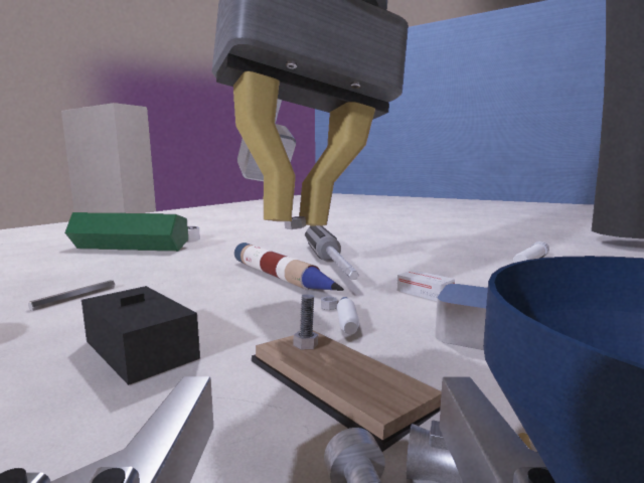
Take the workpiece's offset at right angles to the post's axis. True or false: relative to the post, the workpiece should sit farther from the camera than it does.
False
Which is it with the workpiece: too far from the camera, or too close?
Too far from the camera, 34.0 mm.
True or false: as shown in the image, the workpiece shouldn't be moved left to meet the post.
True
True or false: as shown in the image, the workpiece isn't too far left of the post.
False
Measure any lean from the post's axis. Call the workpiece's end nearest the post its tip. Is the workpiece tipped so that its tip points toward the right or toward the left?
Its tip points toward the right.
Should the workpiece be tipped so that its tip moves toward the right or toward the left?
Its tip should move toward the left.
